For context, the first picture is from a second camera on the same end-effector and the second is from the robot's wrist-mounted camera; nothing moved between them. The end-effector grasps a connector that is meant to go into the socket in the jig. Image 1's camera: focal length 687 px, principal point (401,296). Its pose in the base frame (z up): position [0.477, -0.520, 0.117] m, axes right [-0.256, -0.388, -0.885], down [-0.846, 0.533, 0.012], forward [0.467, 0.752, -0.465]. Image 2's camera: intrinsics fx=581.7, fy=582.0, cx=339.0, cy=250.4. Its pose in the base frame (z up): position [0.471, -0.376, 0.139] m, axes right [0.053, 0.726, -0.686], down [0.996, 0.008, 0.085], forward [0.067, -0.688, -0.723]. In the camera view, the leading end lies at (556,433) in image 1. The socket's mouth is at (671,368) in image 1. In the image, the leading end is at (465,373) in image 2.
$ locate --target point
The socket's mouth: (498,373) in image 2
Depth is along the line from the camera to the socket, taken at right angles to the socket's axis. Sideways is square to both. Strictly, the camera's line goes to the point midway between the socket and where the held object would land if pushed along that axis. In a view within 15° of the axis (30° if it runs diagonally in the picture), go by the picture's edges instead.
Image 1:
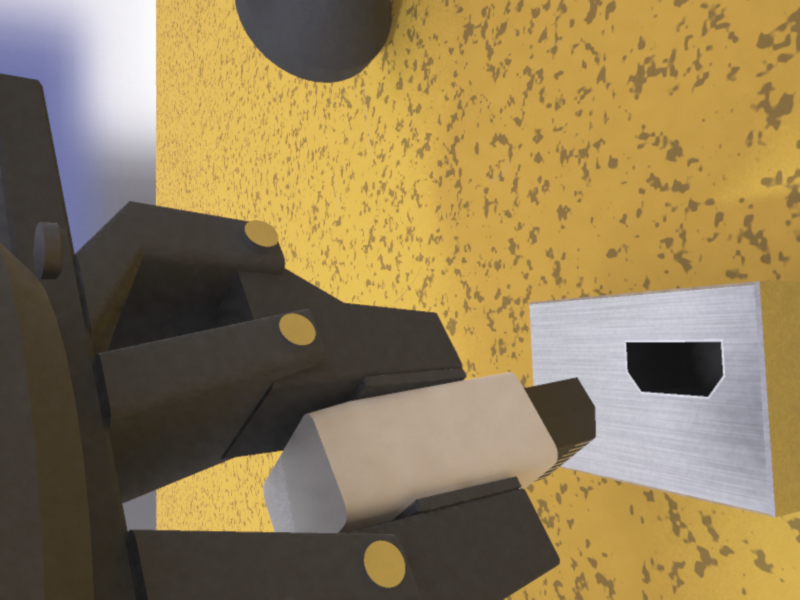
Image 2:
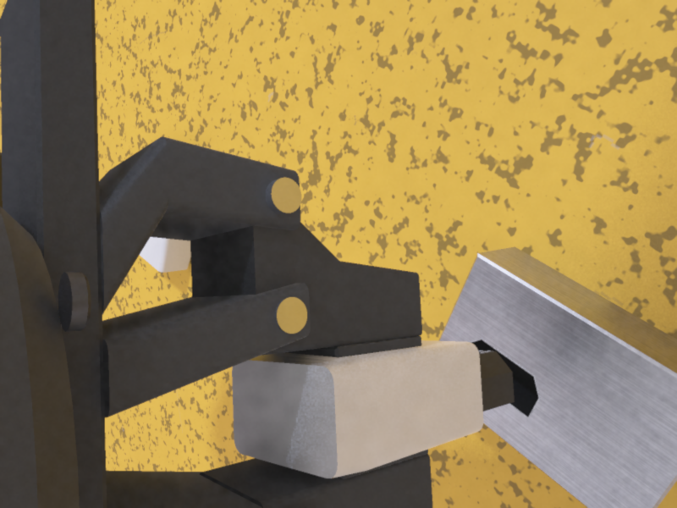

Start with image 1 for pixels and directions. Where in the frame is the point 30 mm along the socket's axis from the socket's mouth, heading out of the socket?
(535,379)

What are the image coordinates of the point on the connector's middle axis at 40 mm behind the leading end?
(336,491)

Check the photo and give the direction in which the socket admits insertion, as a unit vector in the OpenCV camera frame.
[0.89, -0.01, 0.47]

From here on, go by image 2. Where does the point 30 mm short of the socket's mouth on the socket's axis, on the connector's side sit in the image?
(423,410)

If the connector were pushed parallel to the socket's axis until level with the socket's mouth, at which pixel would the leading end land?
(523,347)

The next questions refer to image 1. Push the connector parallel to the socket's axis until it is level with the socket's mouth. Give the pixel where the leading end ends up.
(664,419)

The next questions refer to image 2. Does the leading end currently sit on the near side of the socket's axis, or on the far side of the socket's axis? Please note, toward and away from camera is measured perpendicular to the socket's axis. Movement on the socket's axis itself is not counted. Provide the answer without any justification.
Near side

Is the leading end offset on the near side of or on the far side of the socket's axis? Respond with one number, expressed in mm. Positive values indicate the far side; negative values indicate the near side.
-9

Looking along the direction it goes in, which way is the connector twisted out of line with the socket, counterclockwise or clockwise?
It's twisted 34.1° counterclockwise out of line.

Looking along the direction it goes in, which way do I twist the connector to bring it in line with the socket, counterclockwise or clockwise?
Twist it 34.1° clockwise.

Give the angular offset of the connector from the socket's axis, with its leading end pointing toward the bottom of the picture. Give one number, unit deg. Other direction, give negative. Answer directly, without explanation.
6.6

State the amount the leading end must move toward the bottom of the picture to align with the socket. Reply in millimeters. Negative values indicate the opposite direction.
3

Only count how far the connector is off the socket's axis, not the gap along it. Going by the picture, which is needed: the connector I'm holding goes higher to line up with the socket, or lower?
lower

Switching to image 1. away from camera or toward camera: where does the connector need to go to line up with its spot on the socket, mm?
toward camera, 4 mm

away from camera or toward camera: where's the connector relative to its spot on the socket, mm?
away from camera, 4 mm

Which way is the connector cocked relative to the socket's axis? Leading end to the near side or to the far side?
Far side

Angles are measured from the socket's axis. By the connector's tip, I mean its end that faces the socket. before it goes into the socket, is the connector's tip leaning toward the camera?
no
